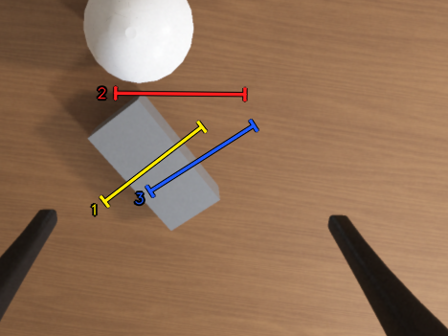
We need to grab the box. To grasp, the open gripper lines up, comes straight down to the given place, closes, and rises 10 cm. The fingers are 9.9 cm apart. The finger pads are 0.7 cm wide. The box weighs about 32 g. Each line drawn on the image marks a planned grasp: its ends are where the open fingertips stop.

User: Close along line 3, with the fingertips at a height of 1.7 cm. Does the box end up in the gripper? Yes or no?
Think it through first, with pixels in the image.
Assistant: Open fingertips: (150, 191) and (253, 125)
Way in: a finger hits the box at (143, 196).
Answer: No
